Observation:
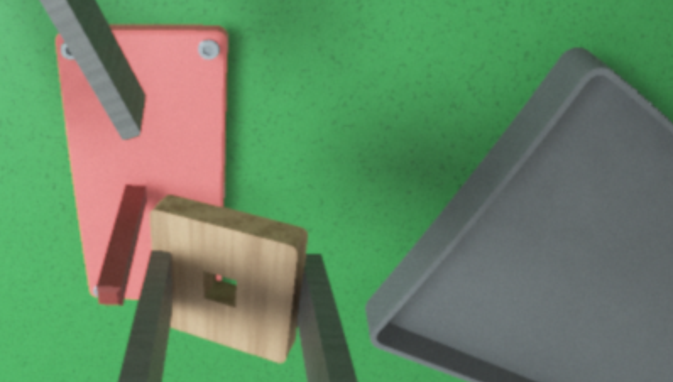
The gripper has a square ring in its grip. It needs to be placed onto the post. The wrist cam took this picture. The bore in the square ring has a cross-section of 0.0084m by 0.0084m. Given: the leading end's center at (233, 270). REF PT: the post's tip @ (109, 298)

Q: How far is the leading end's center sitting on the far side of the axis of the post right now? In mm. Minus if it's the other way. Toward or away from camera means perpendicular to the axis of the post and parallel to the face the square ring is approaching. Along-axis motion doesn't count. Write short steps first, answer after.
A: Leading end at (233, 270), post at (109, 298)
Gap along the axis ≈ 16.2 mm
Pushed straight on, it lands at (234, 229)
Its miss has a component of 88.4 px to the near side
Scale that way ≈ 2.72 px/mm
Offset = 88.4 / 2.72 = 32.5 mm
Answer: -32.5
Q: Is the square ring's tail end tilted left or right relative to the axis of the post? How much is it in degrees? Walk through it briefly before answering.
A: Leading end at (233, 270)
10 mm back along its center line: (215, 294)
If it were straight, that would be at (231, 298)
The difference has a component of 16.2 px left
At about 4.32 px/mm, that's 16.2 / 4.32 = 3.7 mm
Its tail end leans asin(3.7 / 10) = 22° that way, so its leading end points right
Answer: Left, 22°
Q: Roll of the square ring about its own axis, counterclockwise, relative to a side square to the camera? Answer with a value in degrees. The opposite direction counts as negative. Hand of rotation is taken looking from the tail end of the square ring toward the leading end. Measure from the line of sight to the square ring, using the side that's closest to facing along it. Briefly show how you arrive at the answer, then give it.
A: Across its leading end, its midline runs from (168, 251) to (302, 290)
Square to the camera, that would run from (173, 228) to (292, 312)
So it's rolled about 26° counterclockwise
Answer: 26
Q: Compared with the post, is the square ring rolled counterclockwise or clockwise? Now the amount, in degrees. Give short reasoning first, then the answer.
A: Across its leading end, its midline runs from (168, 251) to (302, 290)
Matched to the post, that would run from (168, 250) to (302, 291)
So it's rolled about 1° counterclockwise
Answer: Counterclockwise, 1°
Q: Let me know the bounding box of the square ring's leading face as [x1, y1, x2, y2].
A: [165, 191, 309, 343]
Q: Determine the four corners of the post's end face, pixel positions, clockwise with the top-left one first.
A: (99, 292), (116, 293), (118, 305), (101, 304)
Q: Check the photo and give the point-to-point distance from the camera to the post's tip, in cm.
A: 18.6 cm
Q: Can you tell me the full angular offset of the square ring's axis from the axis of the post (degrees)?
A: 22°
